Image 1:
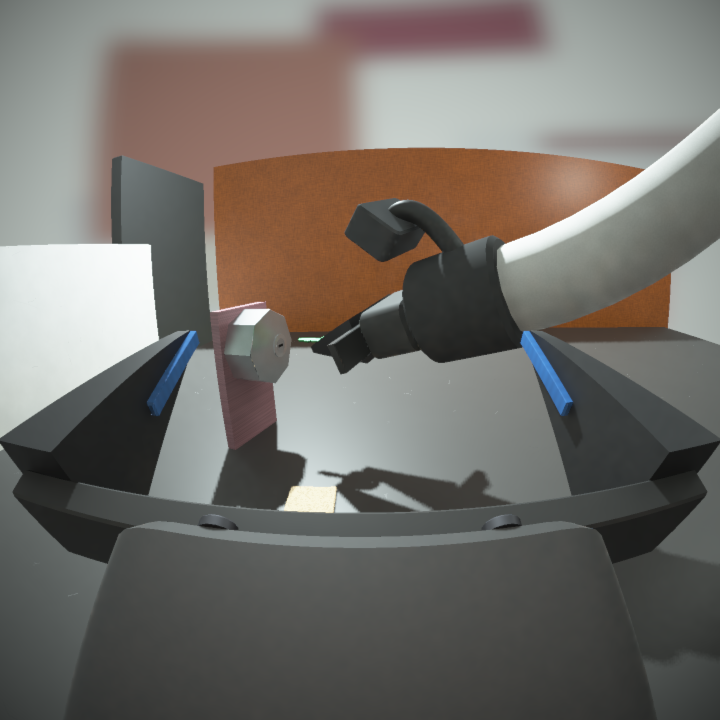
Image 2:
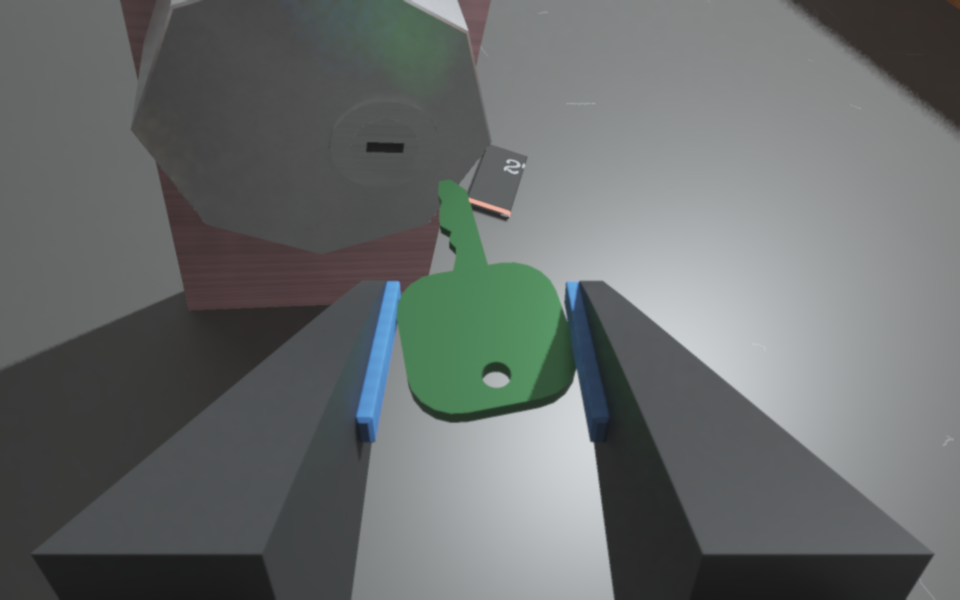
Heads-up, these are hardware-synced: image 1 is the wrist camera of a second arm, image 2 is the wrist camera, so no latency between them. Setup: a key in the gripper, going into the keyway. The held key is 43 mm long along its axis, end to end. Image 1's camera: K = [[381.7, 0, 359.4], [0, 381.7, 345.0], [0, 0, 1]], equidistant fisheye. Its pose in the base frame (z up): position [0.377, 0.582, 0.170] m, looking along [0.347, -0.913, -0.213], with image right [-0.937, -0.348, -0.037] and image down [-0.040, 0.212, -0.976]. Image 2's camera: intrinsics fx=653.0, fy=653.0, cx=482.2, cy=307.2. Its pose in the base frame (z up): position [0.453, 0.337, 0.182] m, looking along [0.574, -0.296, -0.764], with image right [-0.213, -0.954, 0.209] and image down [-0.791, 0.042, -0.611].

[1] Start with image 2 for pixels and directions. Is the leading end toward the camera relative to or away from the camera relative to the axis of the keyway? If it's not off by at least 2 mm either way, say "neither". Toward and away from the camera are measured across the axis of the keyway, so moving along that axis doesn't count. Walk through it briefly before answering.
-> Image 2: leading end at (444, 184), keyway at (385, 147)
Image 1: leading end at (298, 340), keyway at (280, 345)
Let g be the gap along the axis, d the offset away from image 2's camera, and s the offset to the right in image 2
s ≈ 8.7 mm
In image 2 it looks 7.6 mm out along the axis: 0.64 g + 0.77 d - 0.04 s = 7.6
In image 1 it looks -5.1 mm across the axis (down is positive): 0.86 d - 0.52 s = -5.1
Solving: g = 13.2 mm, d = -0.7 mm
So: neither
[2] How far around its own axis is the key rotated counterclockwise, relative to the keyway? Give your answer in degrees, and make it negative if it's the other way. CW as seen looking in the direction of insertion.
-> 12
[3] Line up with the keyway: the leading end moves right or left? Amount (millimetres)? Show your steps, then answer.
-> Leading end at (444, 184), keyway at (385, 147)
Gap along the axis ≈ 13.4 mm
Pushed straight in, it lands at (431, 134)
Its miss has a component of 48.1 px right
Scale that way ≈ 5.52 px/mm
Offset = 48.1 / 5.52 = 8.7 mm
So: left, 8.7 mm
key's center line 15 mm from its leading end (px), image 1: (314, 340)
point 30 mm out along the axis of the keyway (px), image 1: (312, 346)
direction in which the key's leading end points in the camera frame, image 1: [-0.94, -0.04, 0.35]
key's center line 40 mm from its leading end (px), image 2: (498, 387)
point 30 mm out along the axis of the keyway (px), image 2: (409, 273)
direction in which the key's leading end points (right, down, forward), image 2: [-0.21, -0.79, 0.57]
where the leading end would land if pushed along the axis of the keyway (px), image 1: (285, 339)
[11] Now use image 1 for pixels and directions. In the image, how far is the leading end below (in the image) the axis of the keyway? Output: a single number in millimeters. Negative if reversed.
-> -5.1
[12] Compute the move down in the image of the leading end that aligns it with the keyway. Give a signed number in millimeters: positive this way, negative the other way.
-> 5.1
